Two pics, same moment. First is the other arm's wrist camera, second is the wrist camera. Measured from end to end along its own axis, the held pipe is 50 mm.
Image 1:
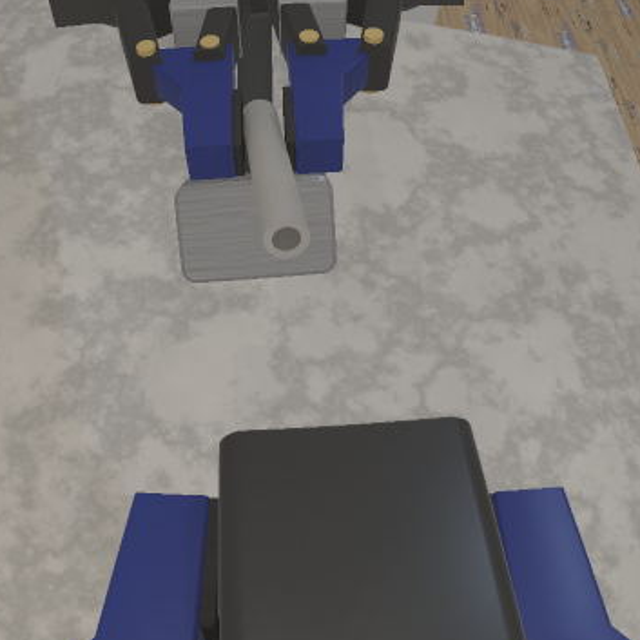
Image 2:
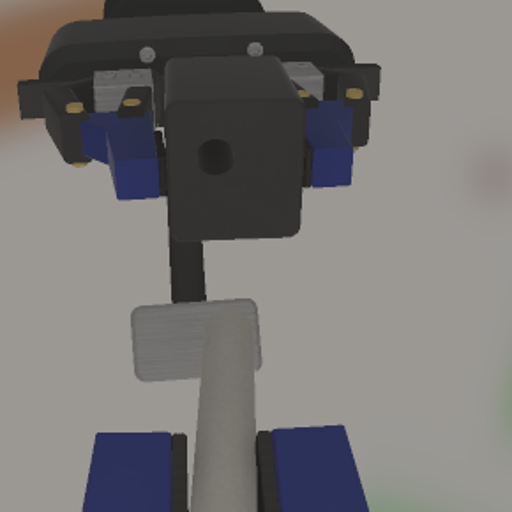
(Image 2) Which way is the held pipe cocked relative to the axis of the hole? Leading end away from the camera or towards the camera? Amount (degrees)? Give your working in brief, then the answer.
If it were straight, the held pipe would be seen about 37° from end-on
It's seen about 35° from end-on
Its back end leans 37 - 35 = 2° towards the camera, so its leading end points away from the camera
Answer: Away, 2 degrees
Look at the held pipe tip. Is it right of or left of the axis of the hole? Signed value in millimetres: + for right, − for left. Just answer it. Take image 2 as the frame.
-1.9
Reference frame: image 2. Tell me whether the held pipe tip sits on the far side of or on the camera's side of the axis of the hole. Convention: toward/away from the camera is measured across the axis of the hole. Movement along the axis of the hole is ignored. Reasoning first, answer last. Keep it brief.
Image 2: leading end at [228, 330], hole at [215, 157]
Image 1: leading end at [286, 239], hole at [309, 512]
Let g be the gap along the axis, d the offset away from image 2's camera, and s the offset to the right in image 2
s ≈ -1.9 mm
In image 2 it looks 29.0 mm out along the axis: 0.39 g + 0.92 d + 0.01 s = 29.0
In image 1 it looks 46.5 mm out along the axis: 0.87 g + 0.49 d - 0.08 s = 46.5
Solving: g = 46.6 mm, d = 11.8 mm
Answer: Far side
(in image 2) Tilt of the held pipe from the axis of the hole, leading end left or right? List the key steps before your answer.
Leading end at [228, 330]
30 mm back along its center line: [225, 456]
If it were straight, that would be at [243, 463]
The difference has a component of 17.4 px left
At about 7.49 px/mm, that's 17.4 / 7.49 = 2.3 mm
Its back end leans asin(2.3 / 30) = 4° that way, so its leading end points right
Answer: Right
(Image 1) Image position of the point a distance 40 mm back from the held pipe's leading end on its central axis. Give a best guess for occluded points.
[263, 133]
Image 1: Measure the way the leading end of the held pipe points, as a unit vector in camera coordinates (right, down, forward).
[0.16, 0.57, -0.81]
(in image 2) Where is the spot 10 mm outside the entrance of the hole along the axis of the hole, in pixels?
[218, 176]
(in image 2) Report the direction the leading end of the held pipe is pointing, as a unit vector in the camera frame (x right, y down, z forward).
[0.08, -0.40, 0.91]
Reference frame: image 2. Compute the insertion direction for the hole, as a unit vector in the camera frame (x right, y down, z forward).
[-0.01, -0.44, 0.90]
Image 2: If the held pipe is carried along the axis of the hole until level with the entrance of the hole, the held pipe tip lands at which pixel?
[213, 205]
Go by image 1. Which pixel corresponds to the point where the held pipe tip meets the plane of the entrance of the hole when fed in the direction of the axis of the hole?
[304, 468]
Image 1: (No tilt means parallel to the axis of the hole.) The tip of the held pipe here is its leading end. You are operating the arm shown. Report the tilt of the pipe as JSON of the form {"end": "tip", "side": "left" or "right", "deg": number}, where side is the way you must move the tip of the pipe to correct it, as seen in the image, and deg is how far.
{"end": "tip", "side": "left", "deg": 5}
